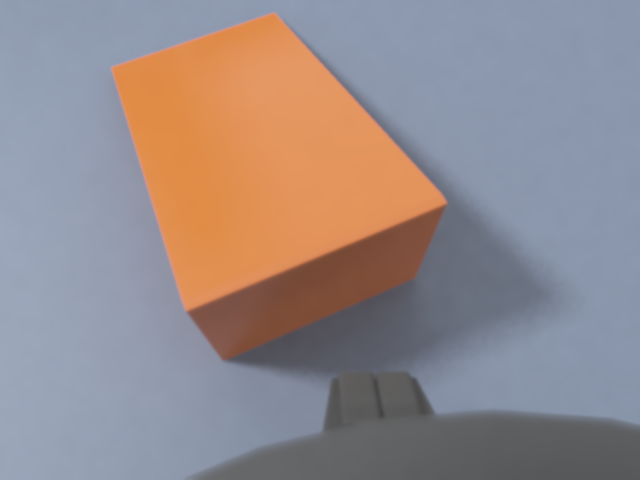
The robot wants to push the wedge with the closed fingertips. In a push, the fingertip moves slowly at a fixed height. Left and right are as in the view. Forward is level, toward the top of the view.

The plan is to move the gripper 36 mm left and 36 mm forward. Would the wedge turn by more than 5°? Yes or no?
Yes

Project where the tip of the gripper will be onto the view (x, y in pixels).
(198, 229)

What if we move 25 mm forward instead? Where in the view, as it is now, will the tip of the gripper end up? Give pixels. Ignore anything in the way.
(369, 276)

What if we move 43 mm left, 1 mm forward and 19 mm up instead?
(118, 372)
